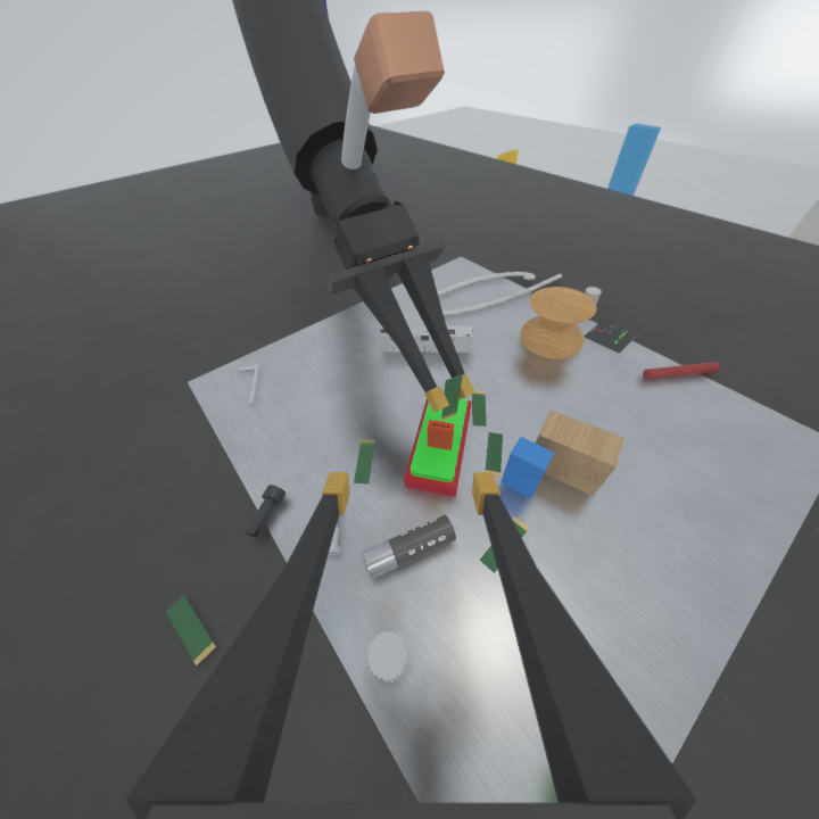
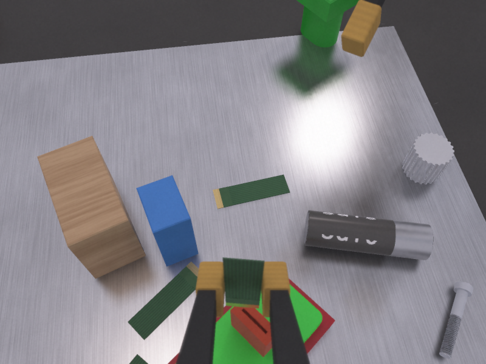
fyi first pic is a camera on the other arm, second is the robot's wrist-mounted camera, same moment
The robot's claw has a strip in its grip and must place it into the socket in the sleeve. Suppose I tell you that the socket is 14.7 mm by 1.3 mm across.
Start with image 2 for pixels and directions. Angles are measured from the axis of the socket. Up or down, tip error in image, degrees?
Down 3°
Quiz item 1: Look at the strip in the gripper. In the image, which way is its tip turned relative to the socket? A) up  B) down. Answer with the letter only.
B
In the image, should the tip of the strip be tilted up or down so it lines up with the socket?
up
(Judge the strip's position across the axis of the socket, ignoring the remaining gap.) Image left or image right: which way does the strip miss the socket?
Image left
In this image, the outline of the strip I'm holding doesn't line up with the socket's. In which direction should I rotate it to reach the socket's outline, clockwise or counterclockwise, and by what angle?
Clockwise, 40°.
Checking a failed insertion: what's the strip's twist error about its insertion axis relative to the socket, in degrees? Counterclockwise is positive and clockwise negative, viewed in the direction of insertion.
40°
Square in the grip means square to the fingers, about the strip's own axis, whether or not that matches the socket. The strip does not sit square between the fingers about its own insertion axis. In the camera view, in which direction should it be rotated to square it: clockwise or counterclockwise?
Counterclockwise
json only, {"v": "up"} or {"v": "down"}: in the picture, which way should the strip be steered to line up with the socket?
{"v": "down"}
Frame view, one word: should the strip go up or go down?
down
